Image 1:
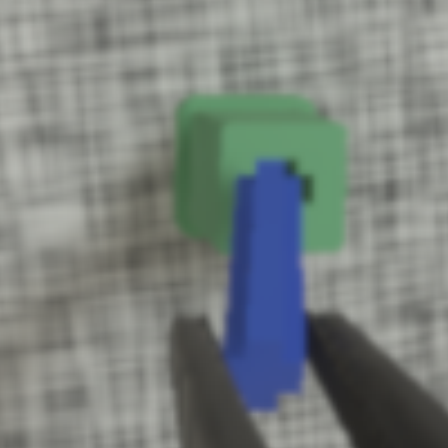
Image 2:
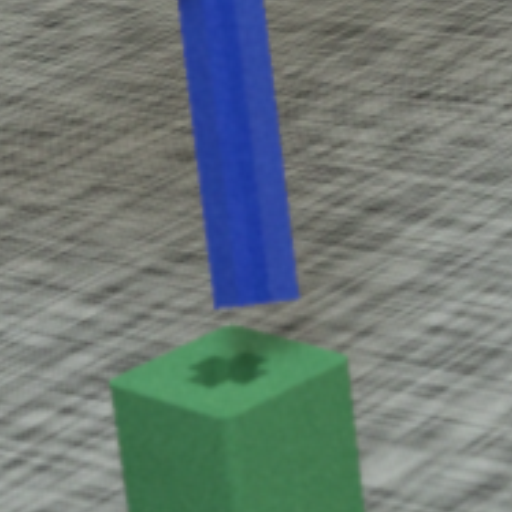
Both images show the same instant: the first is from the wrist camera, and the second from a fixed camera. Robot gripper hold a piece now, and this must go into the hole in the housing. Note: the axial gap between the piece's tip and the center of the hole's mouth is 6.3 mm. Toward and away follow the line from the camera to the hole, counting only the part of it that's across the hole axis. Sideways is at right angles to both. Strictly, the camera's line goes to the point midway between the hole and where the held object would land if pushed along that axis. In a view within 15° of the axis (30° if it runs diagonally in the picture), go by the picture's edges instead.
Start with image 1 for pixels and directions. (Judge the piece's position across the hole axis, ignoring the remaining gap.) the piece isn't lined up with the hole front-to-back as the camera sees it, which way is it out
forward, toward the camera
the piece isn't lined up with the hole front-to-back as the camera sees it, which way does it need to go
back, away from the camera
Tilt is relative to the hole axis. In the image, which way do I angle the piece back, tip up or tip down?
Tip down
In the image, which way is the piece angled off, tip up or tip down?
Tip up
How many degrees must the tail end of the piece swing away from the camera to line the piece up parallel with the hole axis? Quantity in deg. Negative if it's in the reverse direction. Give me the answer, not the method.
+4
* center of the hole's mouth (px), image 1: x=283, y=189
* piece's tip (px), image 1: x=267, y=188
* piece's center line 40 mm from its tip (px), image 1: x=263, y=340
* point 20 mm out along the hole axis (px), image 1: x=324, y=214
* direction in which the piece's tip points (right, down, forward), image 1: [0.24, -0.33, 0.91]
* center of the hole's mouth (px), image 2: x=228, y=369
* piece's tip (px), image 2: x=257, y=304
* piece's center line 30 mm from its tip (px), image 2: x=223, y=22
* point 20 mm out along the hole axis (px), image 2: x=205, y=193
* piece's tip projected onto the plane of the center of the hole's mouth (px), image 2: x=263, y=358
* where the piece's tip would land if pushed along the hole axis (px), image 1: x=256, y=181
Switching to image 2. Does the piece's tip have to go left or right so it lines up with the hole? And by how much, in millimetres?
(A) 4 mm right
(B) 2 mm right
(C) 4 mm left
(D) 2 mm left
C
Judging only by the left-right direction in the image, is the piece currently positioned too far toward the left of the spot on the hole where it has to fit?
No
